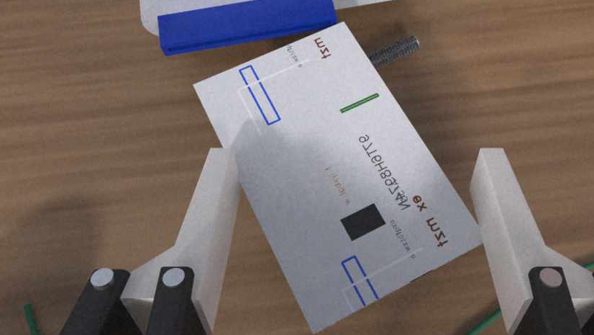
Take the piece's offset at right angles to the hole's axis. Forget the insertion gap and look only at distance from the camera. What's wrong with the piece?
Too close to the camera.
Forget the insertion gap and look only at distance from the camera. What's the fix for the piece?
Move it away from the camera.
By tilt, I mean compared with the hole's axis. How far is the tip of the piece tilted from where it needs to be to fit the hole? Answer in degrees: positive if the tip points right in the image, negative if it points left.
-16°
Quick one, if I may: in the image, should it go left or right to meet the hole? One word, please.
left
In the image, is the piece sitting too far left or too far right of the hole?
Right
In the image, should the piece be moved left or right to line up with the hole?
Left
